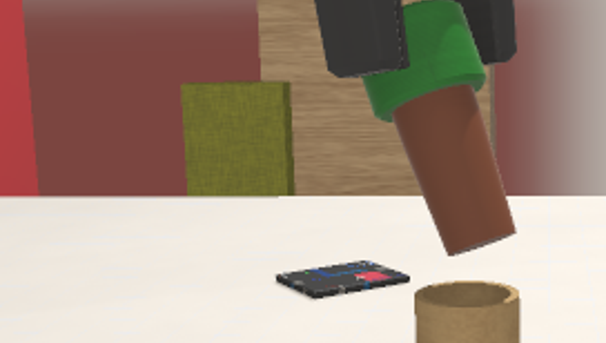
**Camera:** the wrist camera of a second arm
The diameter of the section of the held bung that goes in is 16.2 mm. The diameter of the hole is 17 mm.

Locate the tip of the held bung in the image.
(482, 244)
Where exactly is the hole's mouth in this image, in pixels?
(467, 293)
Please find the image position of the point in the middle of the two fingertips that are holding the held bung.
(426, 69)
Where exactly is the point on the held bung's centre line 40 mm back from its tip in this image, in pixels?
(413, 47)
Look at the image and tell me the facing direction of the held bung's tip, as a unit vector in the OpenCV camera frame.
[0.33, 0.94, -0.12]
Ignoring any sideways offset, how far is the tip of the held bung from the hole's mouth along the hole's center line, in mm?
10.0 mm
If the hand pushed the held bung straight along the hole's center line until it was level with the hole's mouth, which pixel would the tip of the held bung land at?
(482, 296)
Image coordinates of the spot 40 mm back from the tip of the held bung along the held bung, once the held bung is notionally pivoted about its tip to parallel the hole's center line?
(479, 28)
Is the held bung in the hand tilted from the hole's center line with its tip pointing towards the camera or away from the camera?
towards
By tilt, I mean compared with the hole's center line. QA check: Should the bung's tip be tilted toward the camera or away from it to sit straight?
The tip should be tilted 16° away from the camera.
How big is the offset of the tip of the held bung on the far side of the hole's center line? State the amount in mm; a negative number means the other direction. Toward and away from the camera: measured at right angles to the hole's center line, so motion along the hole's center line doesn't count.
-2.2
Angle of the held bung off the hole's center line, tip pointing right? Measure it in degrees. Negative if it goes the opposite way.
18
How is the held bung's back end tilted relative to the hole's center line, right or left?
left
